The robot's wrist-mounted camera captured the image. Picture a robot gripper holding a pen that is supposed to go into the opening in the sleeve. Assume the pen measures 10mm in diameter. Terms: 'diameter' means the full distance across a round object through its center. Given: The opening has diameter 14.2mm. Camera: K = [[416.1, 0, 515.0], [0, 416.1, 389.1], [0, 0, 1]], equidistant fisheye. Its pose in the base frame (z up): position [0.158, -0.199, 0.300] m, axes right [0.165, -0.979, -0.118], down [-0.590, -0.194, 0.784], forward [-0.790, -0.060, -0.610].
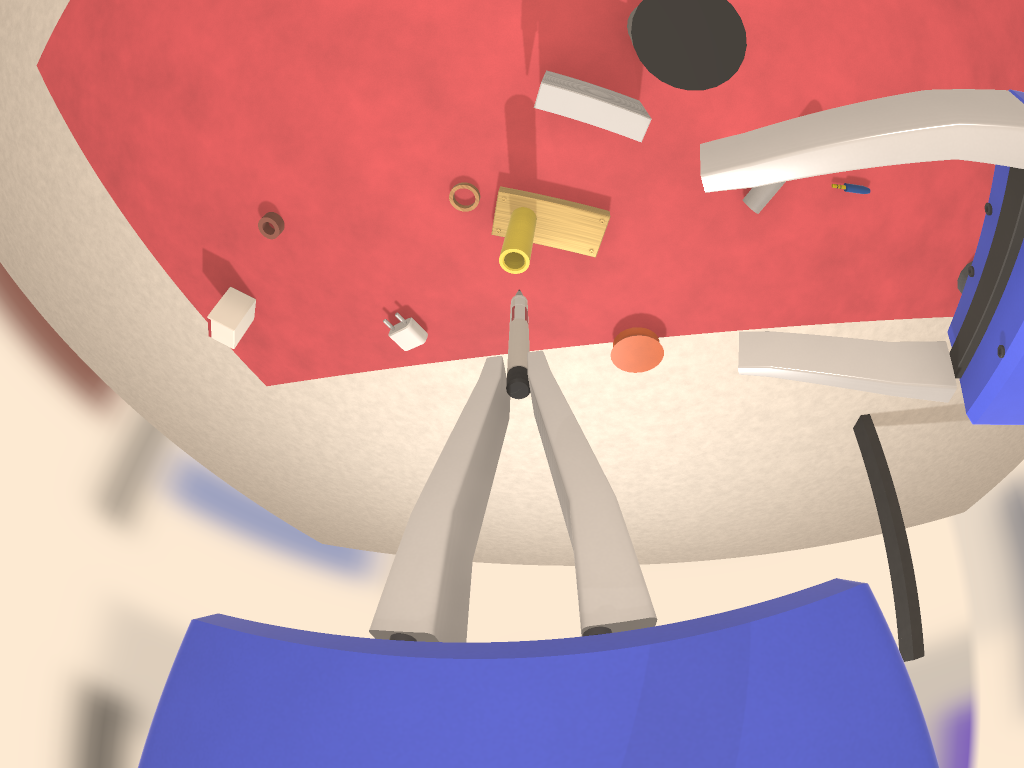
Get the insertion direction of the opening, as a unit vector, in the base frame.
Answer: [0.00, 0.00, -1.00]
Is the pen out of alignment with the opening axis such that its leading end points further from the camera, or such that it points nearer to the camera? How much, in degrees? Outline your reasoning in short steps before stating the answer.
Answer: If it were straight, the pen would be seen about 39° from end-on
It's seen about 20° from end-on
Its back end leans 39 - 20 = 19° nearer to the camera, so its leading end points further from the camera
Answer: further, 19 degrees
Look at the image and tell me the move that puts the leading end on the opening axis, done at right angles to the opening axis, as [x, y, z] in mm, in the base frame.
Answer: [4.0, 7.0, 0.0]
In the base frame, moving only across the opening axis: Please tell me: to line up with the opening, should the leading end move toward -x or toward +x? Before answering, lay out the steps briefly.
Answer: Move to the right ≈ -7.0 mm, along [0.01, -1.00, 0.00]
Move further from the camera ≈ -4.1 mm, along [-1.00, -0.01, 0.00]
x: -7.0 × 0.01 + -4.1 × -1.0 = 4.0 mm
Answer: +x
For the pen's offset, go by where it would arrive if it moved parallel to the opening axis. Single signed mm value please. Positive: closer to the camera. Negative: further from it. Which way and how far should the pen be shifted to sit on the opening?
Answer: 4.1
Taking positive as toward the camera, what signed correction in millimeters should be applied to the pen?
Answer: +4.1 mm
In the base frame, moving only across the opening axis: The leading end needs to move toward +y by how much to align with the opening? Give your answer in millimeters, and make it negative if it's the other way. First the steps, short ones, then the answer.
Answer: Move to the right ≈ -7.0 mm, along [0.01, -1.00, 0.00]
Move further from the camera ≈ -4.1 mm, along [-1.00, -0.01, 0.00]
y: -7.0 × -1.0 + -4.1 × -0.01 = 7.0 mm
Answer: +7.0
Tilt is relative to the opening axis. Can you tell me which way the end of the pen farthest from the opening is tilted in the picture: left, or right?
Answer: Right
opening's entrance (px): (514, 261)
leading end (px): (519, 290)
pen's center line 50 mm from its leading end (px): (519, 321)
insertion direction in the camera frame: [0.12, -0.78, 0.61]
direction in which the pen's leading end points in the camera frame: [0.01, -0.55, 0.83]
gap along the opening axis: 24.7 mm
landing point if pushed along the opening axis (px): (523, 268)
